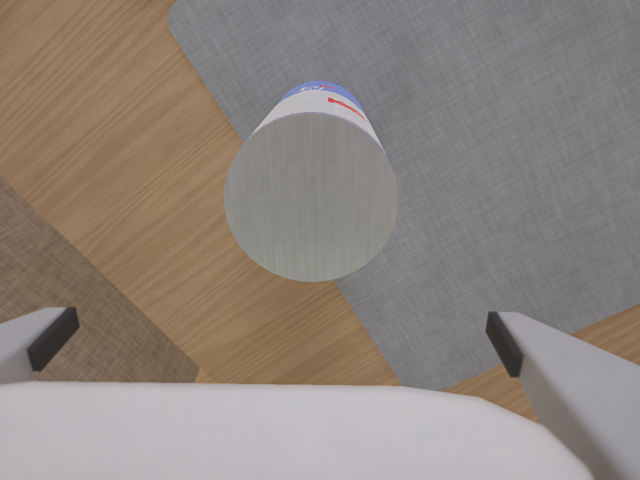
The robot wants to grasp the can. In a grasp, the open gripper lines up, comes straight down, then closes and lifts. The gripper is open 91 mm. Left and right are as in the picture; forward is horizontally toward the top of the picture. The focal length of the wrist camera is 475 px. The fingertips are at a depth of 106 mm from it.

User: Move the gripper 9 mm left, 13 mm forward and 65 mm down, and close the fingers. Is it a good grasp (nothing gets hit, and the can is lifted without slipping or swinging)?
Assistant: Yes

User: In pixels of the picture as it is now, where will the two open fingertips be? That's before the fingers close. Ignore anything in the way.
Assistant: [136, 180] and [404, 182]

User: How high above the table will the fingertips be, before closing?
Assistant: 115 mm

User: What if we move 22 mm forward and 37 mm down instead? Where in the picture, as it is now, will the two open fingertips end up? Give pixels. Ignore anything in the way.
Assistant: [128, 179] and [455, 181]

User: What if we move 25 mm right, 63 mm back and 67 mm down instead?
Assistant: [249, 361] and [475, 364]

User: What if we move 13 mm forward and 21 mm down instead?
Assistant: [109, 227] and [467, 230]

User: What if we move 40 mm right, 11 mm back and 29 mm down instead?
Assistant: [272, 296] and [589, 300]

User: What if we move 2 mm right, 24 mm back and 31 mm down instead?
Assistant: [149, 332] and [450, 335]

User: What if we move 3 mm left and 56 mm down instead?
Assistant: [151, 226] and [424, 229]
